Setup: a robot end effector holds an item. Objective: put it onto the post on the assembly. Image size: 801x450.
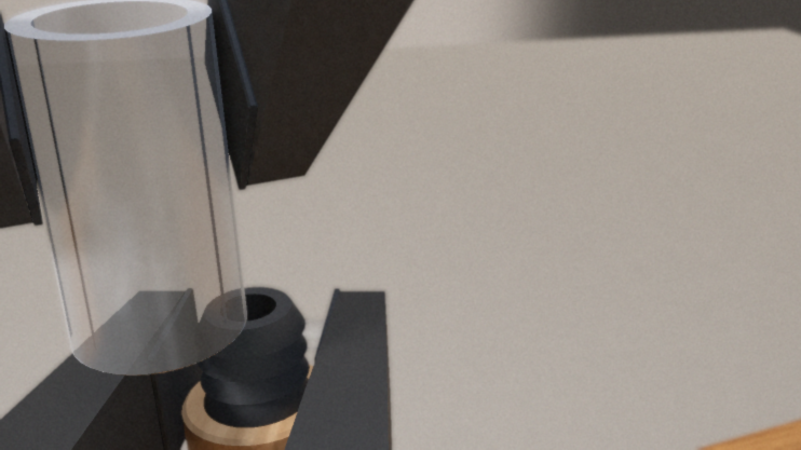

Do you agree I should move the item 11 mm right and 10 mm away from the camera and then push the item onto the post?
Yes. It's already straight, so go ahead.
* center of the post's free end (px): (248, 307)
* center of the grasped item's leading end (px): (161, 327)
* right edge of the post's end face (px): (291, 300)
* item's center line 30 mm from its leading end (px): (122, 88)
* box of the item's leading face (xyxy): [70, 286, 247, 376]
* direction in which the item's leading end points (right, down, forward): [0.00, 0.92, 0.39]
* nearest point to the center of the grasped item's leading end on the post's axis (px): (244, 276)
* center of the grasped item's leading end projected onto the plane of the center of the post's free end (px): (166, 361)
